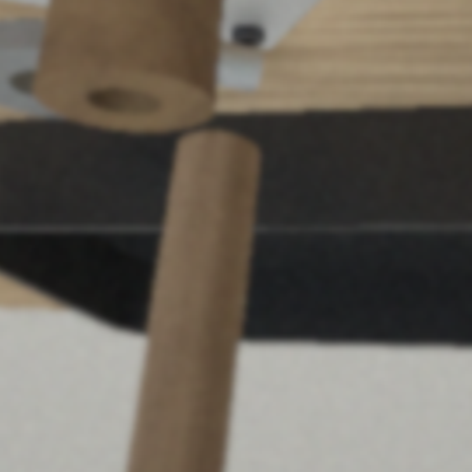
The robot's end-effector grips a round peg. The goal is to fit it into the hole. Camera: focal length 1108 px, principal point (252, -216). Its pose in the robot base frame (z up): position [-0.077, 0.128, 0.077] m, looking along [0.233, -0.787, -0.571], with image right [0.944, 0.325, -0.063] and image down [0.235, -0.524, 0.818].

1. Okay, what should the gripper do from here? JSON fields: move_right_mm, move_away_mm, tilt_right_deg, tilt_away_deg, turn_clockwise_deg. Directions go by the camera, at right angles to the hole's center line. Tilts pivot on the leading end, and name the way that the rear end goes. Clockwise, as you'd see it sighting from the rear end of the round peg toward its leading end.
{"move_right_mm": -10.6, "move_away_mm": 8.6, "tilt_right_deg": 3, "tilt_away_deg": 10, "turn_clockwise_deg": 0}

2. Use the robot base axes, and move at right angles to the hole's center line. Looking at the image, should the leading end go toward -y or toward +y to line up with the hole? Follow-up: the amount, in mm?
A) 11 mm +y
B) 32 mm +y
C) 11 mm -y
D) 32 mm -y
C

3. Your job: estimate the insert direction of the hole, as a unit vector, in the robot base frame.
[0.00, 0.00, -1.00]

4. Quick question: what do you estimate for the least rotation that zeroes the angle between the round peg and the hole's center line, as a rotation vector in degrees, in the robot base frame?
[9, 6, 0]
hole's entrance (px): (124, 101)
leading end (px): (219, 151)
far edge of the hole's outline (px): (124, 114)
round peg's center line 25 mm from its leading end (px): (182, 423)
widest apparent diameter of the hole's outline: 77 px
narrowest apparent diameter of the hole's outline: 25 px
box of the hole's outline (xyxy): [85, 88, 162, 114]
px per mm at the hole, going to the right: 9.0

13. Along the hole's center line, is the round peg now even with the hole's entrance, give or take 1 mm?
no
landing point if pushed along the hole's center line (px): (224, 84)
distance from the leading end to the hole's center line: 14 mm
